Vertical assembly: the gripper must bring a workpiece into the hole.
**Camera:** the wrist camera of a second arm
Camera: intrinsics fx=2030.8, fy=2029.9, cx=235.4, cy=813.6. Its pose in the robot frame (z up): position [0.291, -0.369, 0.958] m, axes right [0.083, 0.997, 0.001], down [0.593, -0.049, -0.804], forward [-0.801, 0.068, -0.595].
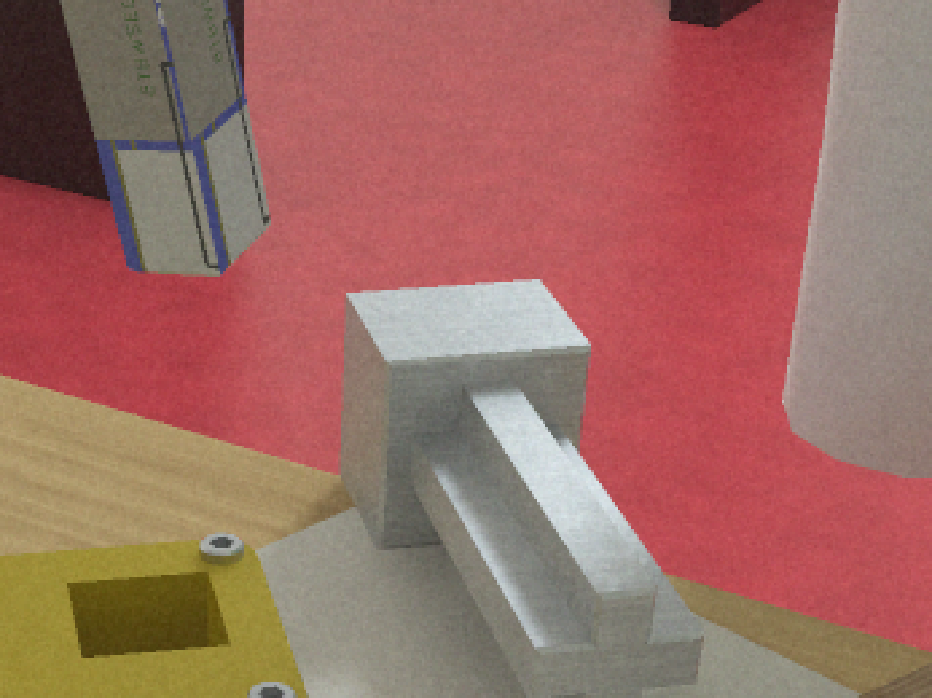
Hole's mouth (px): [146, 613]
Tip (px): [201, 251]
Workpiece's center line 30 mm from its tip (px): [153, 40]
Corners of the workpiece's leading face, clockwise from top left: [137, 271], [184, 228], [264, 231], [219, 276]
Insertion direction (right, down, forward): [0.00, 0.80, 0.60]
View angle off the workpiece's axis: 66°
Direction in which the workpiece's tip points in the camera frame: [0.20, 0.75, 0.63]
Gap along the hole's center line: 46 mm
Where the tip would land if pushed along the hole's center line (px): [203, 541]

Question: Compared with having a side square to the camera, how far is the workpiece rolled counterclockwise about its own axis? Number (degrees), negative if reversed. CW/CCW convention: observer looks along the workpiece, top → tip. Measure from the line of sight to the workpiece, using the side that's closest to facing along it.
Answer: -35

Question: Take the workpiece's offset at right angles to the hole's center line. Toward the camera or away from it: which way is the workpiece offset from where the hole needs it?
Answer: Away

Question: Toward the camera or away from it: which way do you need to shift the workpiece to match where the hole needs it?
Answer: Toward

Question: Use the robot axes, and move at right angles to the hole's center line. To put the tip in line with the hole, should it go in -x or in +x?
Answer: +x

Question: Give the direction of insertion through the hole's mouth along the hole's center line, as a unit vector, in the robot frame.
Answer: [0.00, 0.00, -1.00]

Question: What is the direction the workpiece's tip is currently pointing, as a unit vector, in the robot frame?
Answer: [-0.04, 0.20, -0.98]

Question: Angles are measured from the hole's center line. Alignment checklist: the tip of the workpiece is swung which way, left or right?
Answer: right

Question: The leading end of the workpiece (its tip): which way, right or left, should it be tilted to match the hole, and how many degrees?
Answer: Left, 12°

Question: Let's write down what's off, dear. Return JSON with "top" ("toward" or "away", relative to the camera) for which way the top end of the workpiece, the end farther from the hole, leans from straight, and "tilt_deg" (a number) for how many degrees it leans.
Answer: {"top": "toward", "tilt_deg": 3}

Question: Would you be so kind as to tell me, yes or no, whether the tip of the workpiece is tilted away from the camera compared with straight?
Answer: Yes
